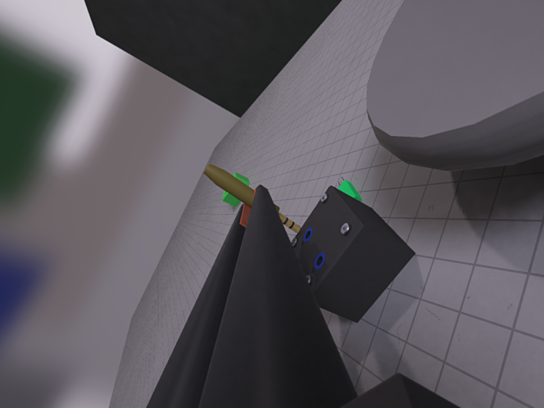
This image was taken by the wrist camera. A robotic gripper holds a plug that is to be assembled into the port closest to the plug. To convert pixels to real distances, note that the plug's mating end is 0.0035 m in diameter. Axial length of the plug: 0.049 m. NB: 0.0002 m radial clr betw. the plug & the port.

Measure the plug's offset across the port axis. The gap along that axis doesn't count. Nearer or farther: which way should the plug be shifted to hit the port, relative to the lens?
Nearer
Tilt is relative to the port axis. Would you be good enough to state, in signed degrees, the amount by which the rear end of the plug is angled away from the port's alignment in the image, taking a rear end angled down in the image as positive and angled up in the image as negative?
-7°
